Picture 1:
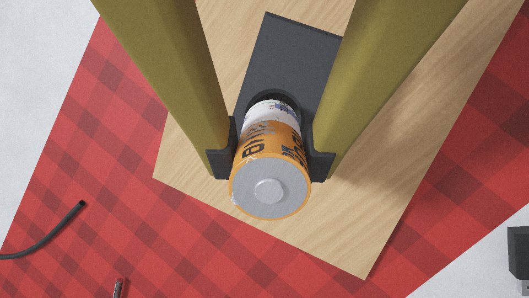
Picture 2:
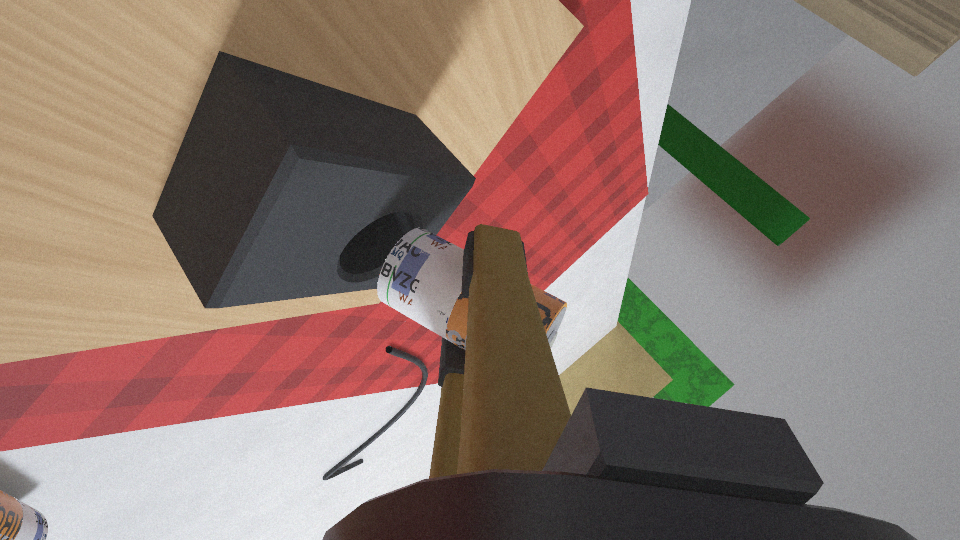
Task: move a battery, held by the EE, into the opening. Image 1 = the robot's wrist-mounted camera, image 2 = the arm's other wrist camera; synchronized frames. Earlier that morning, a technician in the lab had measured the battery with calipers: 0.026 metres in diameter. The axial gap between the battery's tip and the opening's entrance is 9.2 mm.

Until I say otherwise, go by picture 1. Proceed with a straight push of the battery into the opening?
No. Tilt the battery's tail end 13° to the left and 16° toward the top of the picture, pivoting on its tip. Move the battery 1.0 mm to the left and 1.8 mm toward the top of the picture. Then slide it straight in.
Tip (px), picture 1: [271, 125]
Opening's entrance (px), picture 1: [273, 120]
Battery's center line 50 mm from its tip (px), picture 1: [269, 190]
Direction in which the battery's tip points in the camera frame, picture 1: [0.03, -0.47, 0.88]
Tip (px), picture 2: [403, 265]
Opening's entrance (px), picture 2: [381, 248]
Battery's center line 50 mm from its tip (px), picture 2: [546, 343]
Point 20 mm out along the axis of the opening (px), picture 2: [417, 294]
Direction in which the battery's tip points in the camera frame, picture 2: [-0.85, -0.44, 0.29]
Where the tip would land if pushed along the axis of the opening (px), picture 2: [387, 244]
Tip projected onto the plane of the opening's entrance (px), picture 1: [275, 123]
